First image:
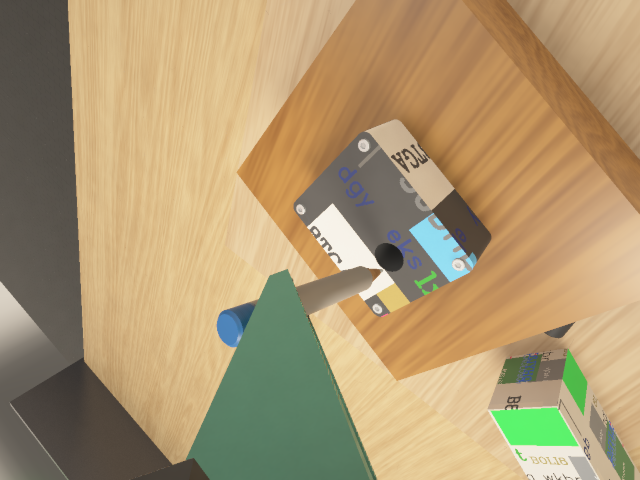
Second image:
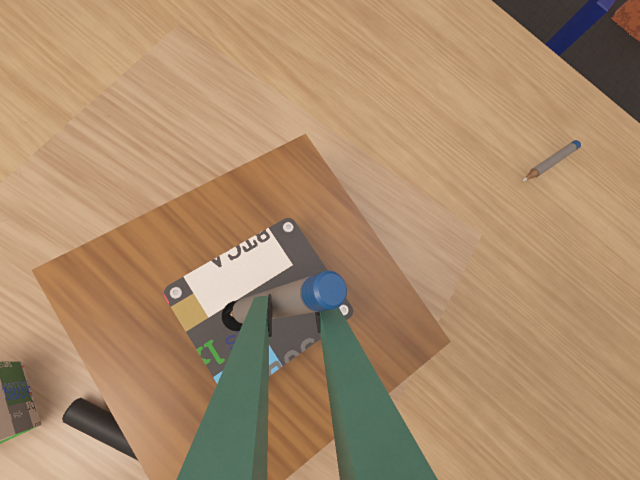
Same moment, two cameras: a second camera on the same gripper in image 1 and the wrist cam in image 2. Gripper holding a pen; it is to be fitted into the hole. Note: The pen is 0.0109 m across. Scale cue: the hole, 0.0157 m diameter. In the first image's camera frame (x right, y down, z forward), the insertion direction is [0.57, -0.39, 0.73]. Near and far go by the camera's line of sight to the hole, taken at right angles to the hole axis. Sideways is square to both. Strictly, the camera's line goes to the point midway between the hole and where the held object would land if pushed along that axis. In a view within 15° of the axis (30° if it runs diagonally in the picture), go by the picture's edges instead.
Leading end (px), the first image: [382, 270]
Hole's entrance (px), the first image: [388, 257]
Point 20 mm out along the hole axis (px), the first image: [369, 276]
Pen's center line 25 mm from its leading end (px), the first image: [355, 280]
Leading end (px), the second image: [231, 314]
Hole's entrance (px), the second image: [237, 315]
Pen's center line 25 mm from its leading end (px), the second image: [248, 310]
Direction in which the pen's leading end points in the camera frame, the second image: [-0.48, 0.23, 0.84]
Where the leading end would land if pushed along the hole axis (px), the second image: [231, 315]
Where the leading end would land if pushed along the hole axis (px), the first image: [390, 262]

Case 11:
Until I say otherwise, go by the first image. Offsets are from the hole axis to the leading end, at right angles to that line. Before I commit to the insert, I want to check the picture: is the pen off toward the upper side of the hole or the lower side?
It's off toward the lower side in the picture.

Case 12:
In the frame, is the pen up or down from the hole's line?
It's down from the line in the frame.

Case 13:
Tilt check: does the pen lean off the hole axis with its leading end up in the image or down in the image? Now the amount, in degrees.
11.3° down

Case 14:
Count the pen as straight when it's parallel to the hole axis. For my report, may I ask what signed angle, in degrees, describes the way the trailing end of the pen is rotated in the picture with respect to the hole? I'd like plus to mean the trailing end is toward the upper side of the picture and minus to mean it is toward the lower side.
+11.3°

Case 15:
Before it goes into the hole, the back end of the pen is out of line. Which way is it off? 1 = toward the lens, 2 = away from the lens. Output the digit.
1

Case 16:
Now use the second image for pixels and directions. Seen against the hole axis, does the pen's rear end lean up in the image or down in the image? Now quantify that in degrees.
1.0° down
